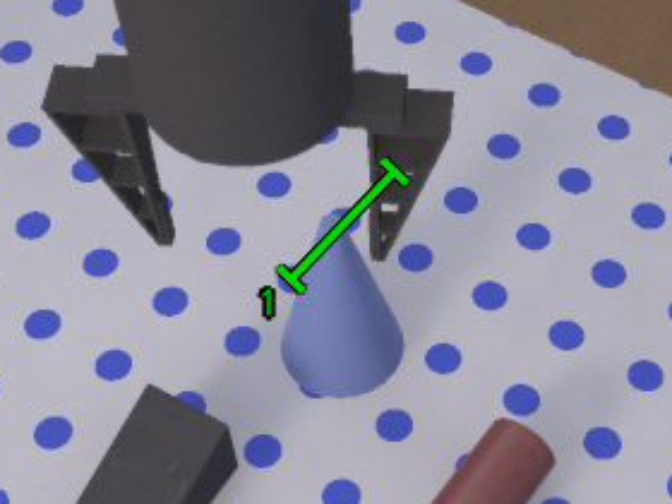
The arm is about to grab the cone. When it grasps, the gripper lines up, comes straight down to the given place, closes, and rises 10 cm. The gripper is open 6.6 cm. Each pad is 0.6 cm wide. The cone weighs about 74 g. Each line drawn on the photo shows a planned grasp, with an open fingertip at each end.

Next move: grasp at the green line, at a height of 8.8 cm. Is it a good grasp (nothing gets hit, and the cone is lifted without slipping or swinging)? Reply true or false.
false
